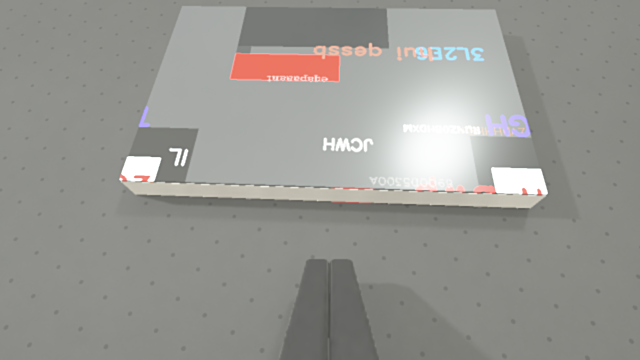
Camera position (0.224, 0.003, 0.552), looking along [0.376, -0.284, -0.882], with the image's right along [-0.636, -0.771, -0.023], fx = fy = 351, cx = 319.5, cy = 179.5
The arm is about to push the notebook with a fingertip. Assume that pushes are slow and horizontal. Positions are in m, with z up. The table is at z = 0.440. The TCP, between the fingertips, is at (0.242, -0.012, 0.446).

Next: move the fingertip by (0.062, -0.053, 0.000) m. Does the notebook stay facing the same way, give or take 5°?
Yes.
